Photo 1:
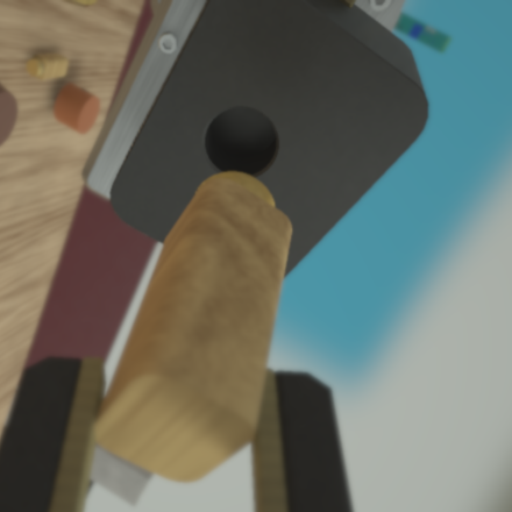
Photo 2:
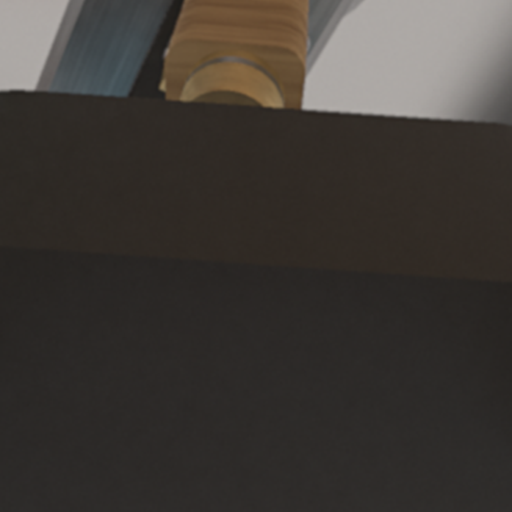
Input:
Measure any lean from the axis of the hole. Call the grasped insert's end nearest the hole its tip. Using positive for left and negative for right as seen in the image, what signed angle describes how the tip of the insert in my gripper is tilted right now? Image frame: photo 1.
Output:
-3°

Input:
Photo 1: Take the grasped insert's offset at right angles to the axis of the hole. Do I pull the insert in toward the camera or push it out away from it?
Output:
Push it out away from the camera, 1.2 mm.

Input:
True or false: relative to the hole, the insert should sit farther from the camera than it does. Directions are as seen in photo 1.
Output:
True

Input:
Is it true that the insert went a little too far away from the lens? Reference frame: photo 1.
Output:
No

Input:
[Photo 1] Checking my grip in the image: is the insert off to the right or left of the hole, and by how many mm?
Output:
Right, 0.9 mm
